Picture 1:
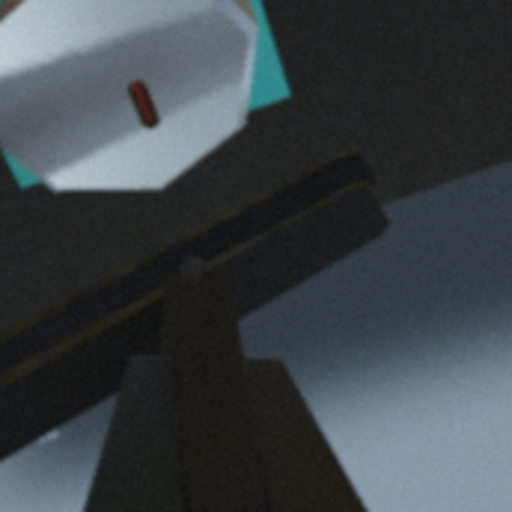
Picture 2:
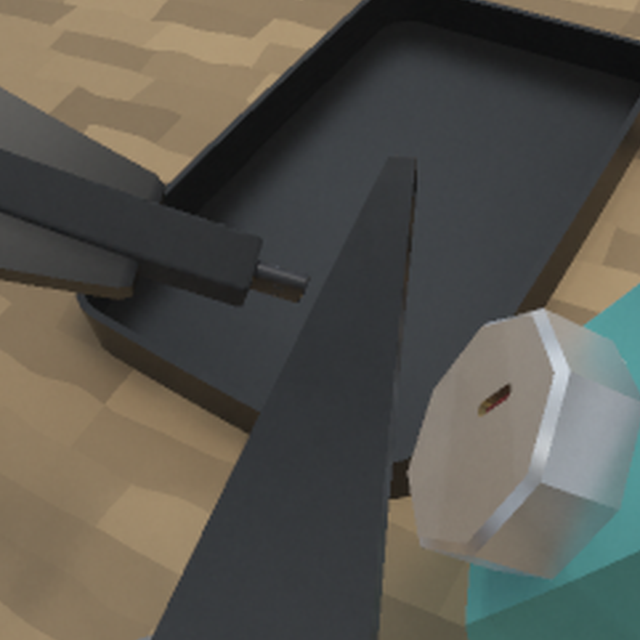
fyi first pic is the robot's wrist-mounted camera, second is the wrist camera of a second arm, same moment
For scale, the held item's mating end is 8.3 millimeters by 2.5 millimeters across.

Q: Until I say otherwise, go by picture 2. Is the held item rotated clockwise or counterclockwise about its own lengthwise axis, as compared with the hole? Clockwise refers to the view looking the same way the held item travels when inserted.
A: Clockwise

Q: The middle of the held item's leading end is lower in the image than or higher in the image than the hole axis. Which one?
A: Higher

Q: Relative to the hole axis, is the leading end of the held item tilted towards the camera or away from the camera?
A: Towards

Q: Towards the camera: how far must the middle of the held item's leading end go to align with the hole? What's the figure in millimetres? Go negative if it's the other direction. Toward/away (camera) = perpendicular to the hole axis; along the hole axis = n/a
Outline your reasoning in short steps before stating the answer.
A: Picture 2: leading end at [303, 290], hole at [494, 400]
Picture 1: leading end at [191, 285], hole at [144, 105]
Let g be the gap along the axis, d the offset away from picture 2's camera, and s the offset downward in picture 2
s ≈ -3.2 mm
In picture 2 it looks 28.4 mm out along the axis: 0.88 g + 0.47 d + 0.01 s = 28.4
In picture 1 it looks 22.4 mm out along the axis: 0.56 g - 0.73 d - 0.4 s = 22.4
Solving: g = 33.9 mm, d = -2.9 mm
=> -2.9
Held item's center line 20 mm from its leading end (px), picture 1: [202, 374]
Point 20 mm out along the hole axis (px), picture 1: [160, 192]
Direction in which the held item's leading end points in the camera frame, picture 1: [0.00, -0.47, 0.88]
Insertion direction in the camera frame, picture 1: [-0.08, -0.65, 0.75]
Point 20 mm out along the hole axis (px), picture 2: [376, 349]
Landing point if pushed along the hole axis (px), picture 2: [512, 384]
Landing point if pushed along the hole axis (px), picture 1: [158, 127]
